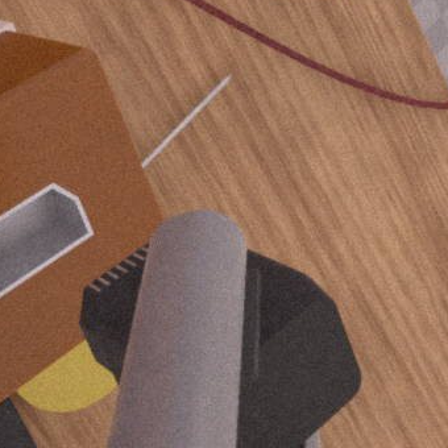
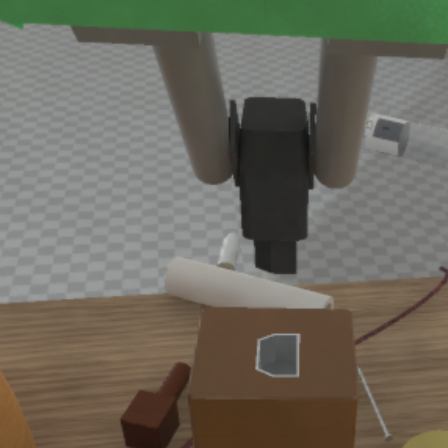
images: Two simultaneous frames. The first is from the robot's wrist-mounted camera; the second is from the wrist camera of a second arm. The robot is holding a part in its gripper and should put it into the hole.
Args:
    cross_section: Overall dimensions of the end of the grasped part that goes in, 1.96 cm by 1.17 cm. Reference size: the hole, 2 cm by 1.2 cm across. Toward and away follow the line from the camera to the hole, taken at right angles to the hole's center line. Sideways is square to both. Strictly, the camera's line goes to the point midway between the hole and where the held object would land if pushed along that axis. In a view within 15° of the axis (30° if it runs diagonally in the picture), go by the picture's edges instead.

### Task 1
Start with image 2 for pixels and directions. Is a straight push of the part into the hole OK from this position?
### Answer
Yes. It's lined up and straight, so push it straight in.

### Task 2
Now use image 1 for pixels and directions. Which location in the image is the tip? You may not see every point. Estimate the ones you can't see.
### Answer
(131, 292)

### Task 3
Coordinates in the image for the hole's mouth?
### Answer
(33, 235)

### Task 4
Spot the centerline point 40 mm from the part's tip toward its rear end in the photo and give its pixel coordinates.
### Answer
(285, 383)

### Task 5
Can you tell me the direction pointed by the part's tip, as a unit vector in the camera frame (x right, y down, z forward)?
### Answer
[-0.57, -0.02, 0.82]

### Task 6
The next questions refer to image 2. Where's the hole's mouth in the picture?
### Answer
(278, 354)

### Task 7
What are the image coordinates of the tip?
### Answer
(276, 255)

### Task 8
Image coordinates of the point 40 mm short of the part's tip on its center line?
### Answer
(274, 118)

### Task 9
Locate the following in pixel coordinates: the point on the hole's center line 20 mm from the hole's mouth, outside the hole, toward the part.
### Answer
(277, 304)

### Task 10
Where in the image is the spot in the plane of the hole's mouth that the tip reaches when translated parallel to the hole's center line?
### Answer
(278, 354)

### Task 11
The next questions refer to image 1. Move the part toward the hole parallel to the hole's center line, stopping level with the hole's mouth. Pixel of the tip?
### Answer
(33, 234)

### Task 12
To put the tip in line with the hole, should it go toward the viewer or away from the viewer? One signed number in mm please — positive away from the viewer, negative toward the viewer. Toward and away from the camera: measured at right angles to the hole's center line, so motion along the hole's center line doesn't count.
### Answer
-0.1

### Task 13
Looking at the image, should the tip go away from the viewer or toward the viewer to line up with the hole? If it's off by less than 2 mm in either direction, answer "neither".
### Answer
neither
